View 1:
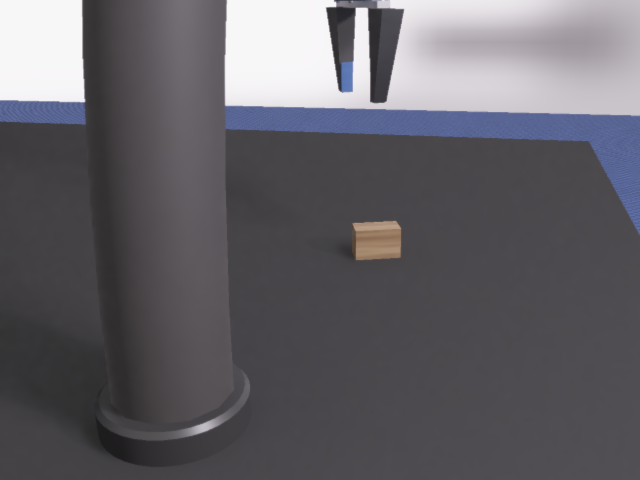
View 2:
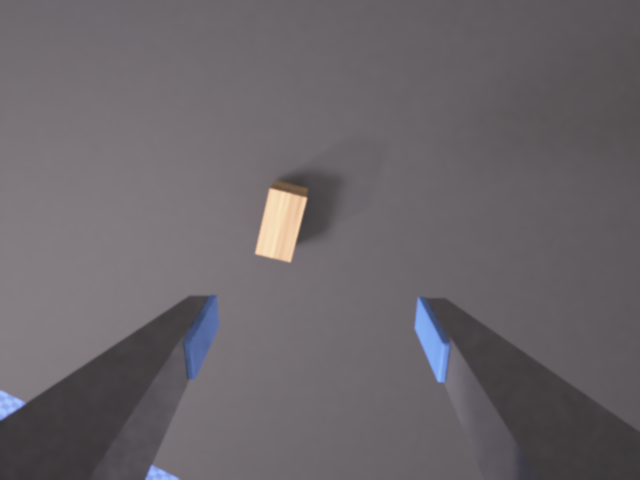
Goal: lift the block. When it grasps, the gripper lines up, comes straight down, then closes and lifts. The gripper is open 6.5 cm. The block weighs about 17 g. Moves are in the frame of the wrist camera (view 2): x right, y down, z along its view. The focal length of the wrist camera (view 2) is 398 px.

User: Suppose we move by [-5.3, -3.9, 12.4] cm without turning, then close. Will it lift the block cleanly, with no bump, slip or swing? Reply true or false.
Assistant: false

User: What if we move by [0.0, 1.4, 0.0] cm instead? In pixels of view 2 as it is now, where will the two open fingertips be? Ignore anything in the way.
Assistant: [218, 353] and [416, 355]

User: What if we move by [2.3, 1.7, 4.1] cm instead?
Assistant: [296, 333] and [446, 334]

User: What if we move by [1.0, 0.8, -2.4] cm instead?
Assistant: [234, 356] and [476, 358]

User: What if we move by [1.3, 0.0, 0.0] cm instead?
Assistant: [257, 310] and [454, 312]

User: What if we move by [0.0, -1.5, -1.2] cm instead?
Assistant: [208, 268] and [425, 270]

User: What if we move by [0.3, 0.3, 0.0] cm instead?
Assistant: [227, 319] and [425, 321]
